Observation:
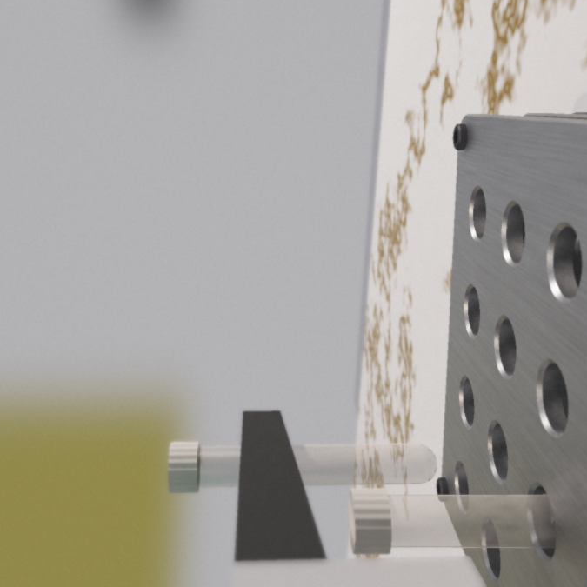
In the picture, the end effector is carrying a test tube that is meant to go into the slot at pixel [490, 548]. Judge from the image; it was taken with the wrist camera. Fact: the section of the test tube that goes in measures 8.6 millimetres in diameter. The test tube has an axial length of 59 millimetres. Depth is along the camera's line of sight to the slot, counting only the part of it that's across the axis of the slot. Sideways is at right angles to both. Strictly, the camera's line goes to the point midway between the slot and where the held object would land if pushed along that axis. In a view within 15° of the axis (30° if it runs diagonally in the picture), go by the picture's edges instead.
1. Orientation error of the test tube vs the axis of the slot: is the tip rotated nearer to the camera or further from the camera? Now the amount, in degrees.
Further, 3°
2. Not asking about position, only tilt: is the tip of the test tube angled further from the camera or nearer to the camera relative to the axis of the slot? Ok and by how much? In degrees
Further, 3°
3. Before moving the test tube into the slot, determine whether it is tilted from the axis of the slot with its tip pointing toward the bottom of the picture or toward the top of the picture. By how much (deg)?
Up, 1°
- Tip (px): (436, 463)
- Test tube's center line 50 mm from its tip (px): (212, 466)
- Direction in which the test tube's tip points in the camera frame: [1.00, -0.01, 0.03]
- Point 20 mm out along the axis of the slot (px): (398, 548)
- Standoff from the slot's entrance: 0.0109 m
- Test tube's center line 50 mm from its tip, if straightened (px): (213, 463)
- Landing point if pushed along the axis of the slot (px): (484, 463)
